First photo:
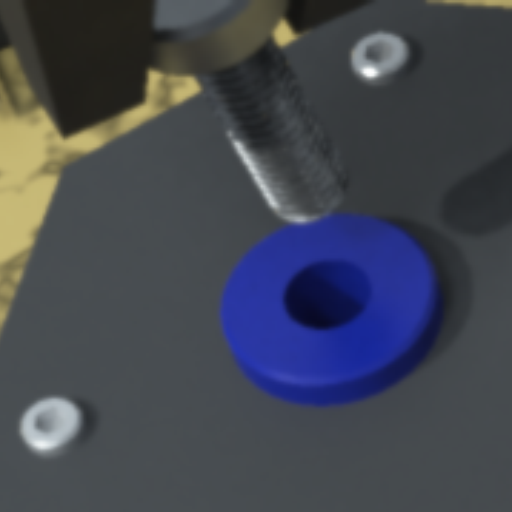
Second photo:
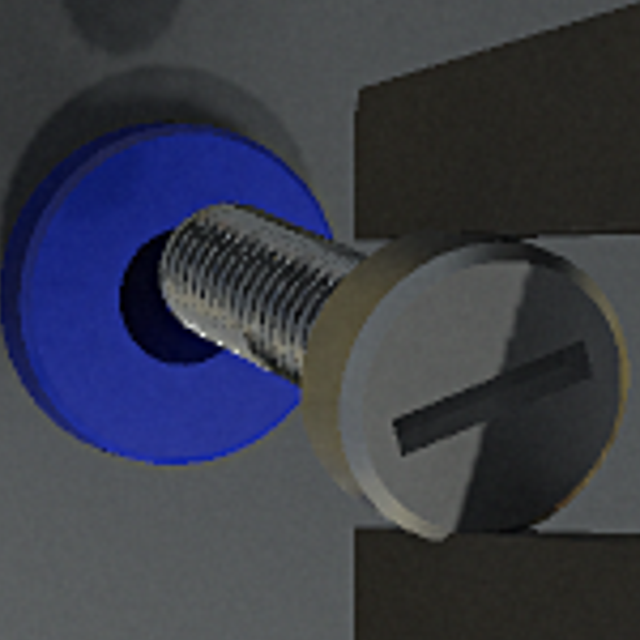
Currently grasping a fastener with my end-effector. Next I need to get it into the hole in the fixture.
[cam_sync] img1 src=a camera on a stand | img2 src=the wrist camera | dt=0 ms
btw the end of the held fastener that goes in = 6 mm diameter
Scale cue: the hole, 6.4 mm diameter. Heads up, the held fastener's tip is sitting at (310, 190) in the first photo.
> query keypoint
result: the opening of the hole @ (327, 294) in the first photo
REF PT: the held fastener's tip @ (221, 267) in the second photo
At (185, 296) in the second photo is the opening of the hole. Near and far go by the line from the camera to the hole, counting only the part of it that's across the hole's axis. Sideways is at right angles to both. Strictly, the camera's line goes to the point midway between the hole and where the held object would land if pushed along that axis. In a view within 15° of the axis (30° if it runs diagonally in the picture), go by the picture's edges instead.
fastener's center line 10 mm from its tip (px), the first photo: (259, 101)
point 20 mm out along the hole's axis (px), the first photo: (259, 105)
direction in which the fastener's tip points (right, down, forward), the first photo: [0.16, 0.44, 0.89]
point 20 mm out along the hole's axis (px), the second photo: (393, 337)
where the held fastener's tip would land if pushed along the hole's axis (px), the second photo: (144, 254)
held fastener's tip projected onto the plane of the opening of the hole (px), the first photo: (335, 263)

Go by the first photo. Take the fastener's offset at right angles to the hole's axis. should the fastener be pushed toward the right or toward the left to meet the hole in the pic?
toward the left

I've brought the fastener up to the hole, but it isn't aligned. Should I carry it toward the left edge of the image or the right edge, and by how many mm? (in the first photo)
The left edge, 1.3 mm

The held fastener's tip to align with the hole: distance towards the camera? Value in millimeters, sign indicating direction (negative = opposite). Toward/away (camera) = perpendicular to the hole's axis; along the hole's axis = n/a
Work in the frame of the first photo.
+2.5

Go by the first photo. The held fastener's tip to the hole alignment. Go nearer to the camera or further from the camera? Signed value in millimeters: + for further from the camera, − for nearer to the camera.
-2.5

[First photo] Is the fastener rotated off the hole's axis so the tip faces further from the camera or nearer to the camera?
further

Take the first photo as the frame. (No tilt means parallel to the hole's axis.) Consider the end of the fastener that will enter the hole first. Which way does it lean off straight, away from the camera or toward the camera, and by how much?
Away from the camera, 2°

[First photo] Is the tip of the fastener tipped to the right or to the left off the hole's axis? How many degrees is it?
right, 7°

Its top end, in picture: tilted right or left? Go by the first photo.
left
